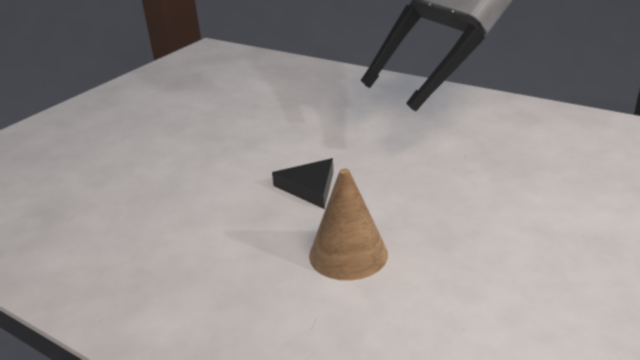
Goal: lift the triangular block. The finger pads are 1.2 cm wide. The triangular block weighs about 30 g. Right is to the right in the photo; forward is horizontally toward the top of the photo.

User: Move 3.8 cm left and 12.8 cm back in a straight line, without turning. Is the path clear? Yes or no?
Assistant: Yes
